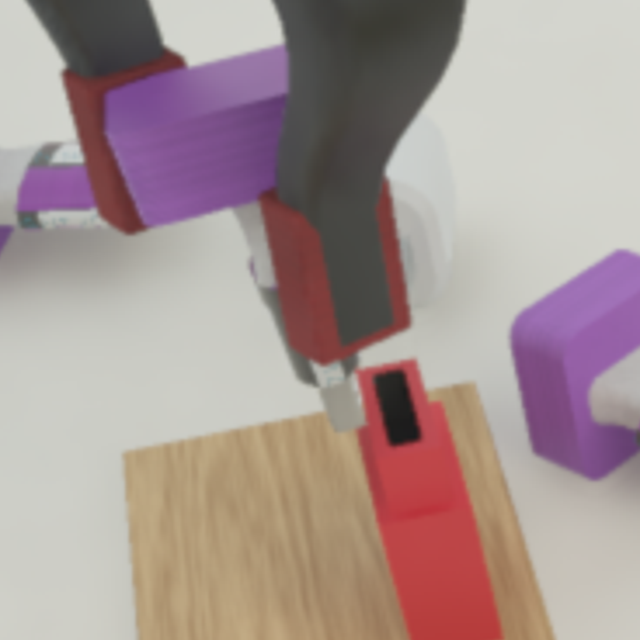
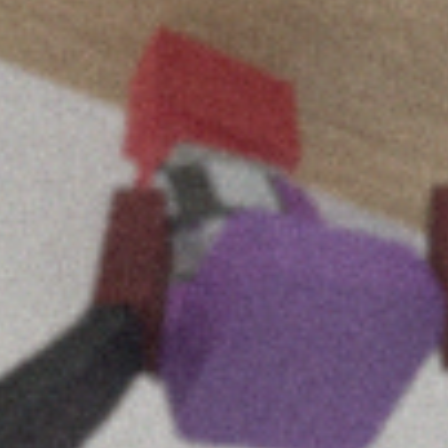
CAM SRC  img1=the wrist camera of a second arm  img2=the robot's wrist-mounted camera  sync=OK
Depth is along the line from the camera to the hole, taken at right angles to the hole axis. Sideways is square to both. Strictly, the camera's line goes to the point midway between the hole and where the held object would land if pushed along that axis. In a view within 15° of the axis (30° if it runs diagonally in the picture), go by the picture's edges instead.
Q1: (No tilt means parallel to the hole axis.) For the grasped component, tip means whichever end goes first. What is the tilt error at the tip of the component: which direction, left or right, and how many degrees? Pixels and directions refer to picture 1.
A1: Right, 5°
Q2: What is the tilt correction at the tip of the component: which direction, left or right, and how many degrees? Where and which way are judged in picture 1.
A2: Left, 5°
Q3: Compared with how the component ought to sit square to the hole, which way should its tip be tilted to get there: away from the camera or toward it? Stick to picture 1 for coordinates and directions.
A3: Away from the camera
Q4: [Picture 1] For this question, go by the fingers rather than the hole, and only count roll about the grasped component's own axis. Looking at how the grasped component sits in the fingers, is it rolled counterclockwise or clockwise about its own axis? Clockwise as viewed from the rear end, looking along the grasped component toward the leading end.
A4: Clockwise
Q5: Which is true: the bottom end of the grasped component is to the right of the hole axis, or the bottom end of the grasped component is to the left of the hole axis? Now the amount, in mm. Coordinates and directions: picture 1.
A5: 6.4 mm left
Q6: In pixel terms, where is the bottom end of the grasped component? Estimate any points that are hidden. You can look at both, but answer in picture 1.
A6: x=345, y=406
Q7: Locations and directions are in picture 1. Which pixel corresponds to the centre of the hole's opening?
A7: x=396, y=407
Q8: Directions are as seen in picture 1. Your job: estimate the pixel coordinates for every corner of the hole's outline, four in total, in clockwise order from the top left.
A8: x=370, y=374, x=404, y=367, x=424, y=441, x=388, y=448
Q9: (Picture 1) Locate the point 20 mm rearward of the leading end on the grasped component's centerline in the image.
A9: x=291, y=266
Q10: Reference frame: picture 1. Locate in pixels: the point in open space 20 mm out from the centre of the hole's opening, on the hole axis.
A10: x=363, y=278
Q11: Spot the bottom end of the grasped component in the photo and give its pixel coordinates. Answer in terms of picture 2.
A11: x=225, y=165
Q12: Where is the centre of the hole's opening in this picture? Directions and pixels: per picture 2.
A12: x=211, y=191
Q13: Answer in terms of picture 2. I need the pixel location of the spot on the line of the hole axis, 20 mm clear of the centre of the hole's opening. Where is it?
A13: x=211, y=275
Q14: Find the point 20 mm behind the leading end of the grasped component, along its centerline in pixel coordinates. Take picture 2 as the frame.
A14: x=261, y=248
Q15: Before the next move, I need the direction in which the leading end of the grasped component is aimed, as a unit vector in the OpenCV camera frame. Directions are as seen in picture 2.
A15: [-0.28, -0.58, 0.76]
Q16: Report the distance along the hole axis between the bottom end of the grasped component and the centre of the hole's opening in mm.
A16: 2.1 mm
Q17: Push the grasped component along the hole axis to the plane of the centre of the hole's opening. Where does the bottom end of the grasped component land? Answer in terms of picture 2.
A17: x=225, y=157
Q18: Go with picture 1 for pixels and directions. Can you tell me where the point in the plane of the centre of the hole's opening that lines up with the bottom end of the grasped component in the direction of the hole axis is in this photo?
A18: x=348, y=420
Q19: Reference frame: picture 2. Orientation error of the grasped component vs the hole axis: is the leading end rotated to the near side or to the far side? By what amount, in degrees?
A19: 1° to the near side
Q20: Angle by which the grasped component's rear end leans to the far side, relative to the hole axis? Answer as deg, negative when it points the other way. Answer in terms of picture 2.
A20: +1
